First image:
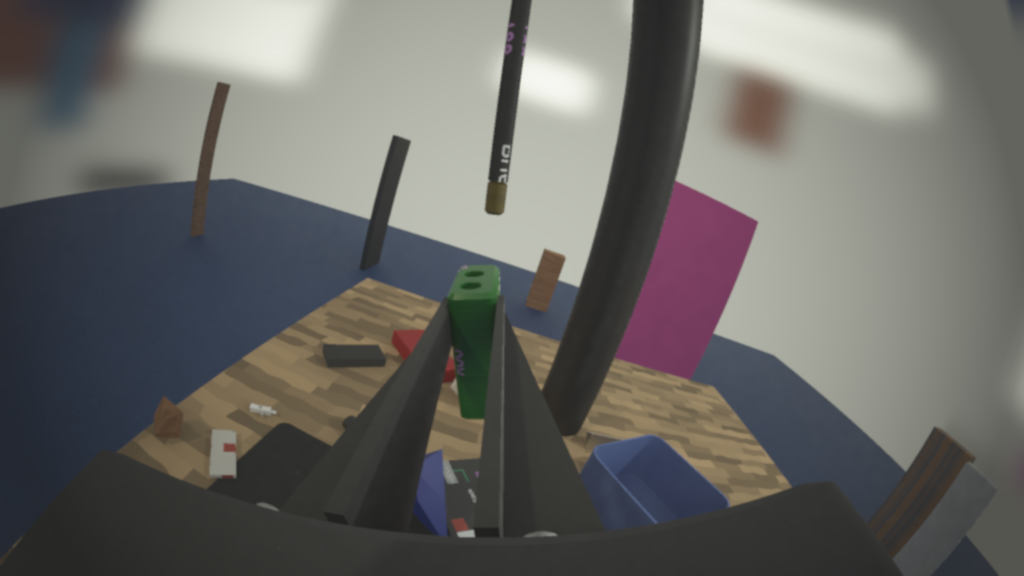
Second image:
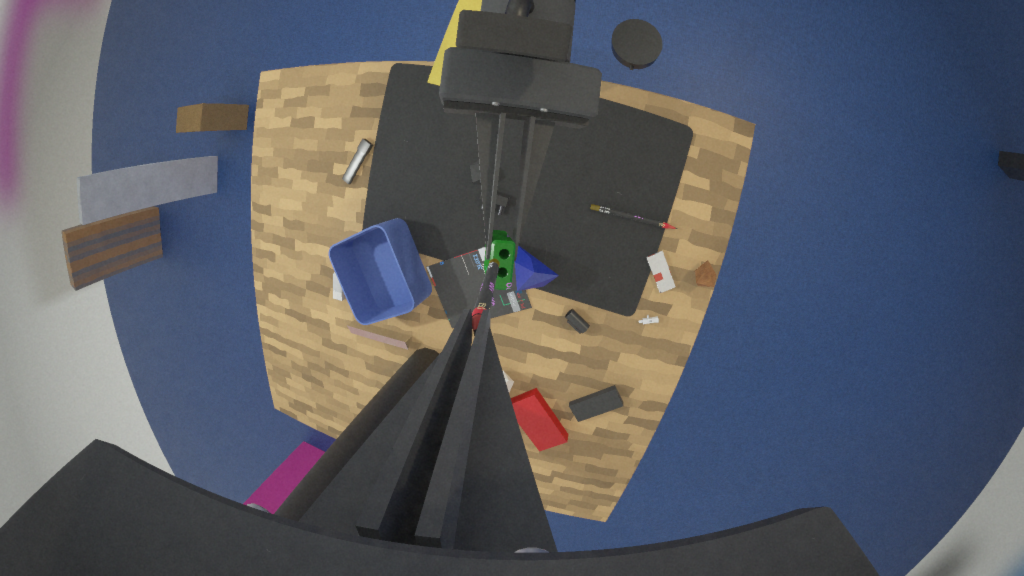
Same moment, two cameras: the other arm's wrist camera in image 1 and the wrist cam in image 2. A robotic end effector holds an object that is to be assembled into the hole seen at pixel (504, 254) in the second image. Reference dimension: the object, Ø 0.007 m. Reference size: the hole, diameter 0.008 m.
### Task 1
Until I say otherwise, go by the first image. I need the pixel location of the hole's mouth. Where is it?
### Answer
(470, 285)

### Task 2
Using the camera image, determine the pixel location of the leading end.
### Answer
(494, 213)

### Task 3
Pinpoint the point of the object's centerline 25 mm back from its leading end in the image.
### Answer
(502, 143)

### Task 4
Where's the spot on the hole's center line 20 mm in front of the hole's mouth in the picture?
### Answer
(467, 232)

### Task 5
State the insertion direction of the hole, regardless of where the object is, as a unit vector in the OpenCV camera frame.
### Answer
[0.03, 0.94, 0.34]

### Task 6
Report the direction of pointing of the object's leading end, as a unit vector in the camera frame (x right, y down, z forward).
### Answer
[-0.12, 0.94, 0.33]

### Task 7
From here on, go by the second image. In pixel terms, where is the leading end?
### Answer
(494, 263)

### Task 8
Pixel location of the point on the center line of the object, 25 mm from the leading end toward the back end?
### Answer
(491, 272)

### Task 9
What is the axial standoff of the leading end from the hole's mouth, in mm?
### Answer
25.9

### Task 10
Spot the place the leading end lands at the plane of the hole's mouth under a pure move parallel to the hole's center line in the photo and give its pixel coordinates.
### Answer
(491, 255)

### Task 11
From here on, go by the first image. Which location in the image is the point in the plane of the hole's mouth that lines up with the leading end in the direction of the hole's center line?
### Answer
(496, 283)

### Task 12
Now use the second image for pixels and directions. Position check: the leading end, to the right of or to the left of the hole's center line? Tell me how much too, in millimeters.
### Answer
9.7 mm left

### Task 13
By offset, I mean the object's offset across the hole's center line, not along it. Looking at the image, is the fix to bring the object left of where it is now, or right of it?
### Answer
The fix is to bring it right.
